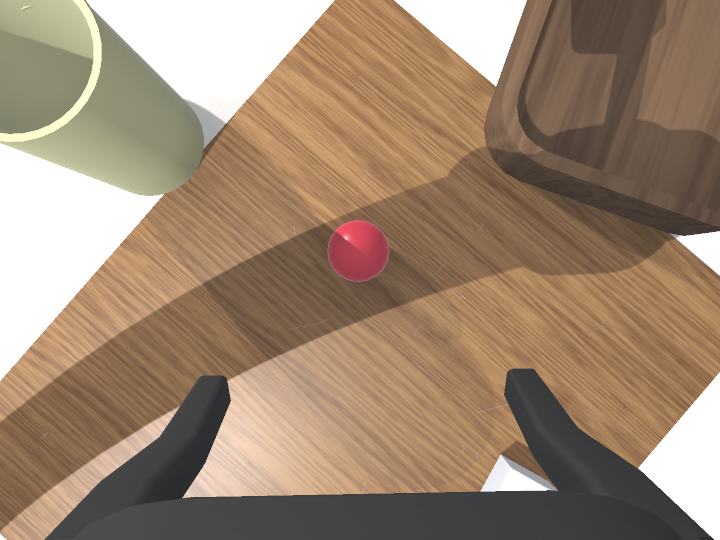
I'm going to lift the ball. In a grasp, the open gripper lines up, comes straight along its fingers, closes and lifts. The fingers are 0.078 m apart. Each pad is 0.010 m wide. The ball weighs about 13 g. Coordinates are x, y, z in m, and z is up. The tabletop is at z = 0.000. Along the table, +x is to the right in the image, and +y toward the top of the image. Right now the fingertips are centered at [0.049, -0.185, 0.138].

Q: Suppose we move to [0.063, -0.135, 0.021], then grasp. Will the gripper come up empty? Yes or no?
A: No

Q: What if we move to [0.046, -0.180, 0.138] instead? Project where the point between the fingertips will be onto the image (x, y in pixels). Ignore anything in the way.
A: [353, 368]

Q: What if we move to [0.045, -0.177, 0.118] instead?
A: [354, 347]

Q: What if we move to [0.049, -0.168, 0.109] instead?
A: [366, 318]

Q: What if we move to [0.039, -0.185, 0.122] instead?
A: [333, 374]

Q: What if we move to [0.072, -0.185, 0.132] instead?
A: [444, 382]

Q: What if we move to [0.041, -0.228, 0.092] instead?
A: [343, 467]

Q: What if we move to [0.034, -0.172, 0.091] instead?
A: [328, 323]
